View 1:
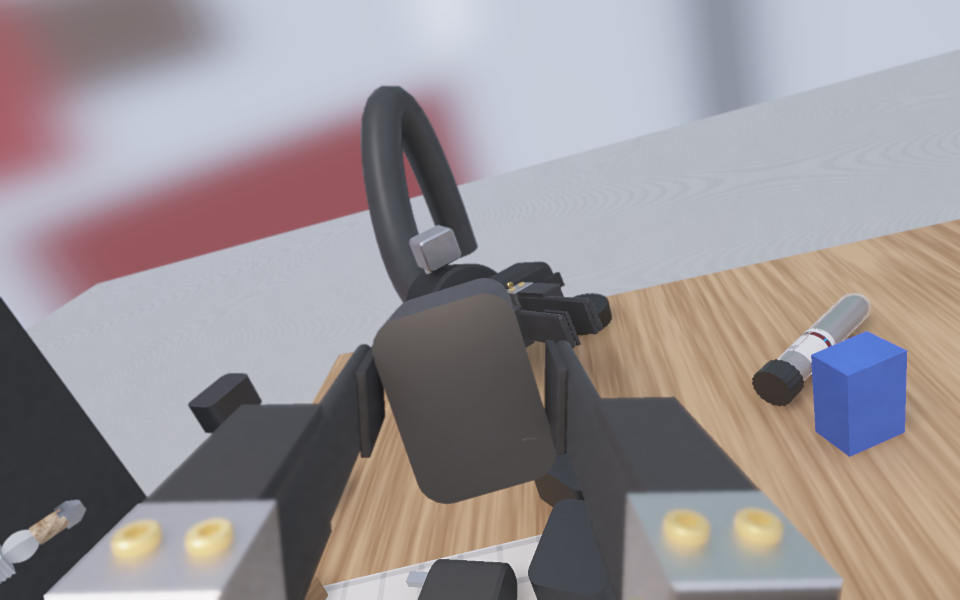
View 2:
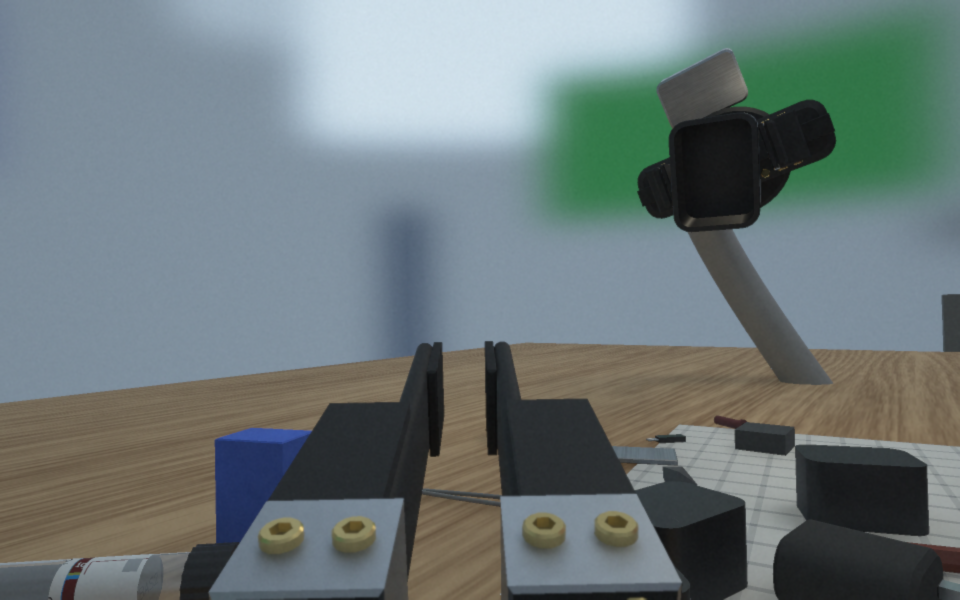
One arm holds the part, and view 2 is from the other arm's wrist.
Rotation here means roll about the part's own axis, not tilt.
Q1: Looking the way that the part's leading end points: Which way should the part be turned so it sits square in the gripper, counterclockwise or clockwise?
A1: Clockwise

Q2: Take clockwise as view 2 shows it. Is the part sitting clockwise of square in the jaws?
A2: Yes

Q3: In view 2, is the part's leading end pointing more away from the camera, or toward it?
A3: Toward
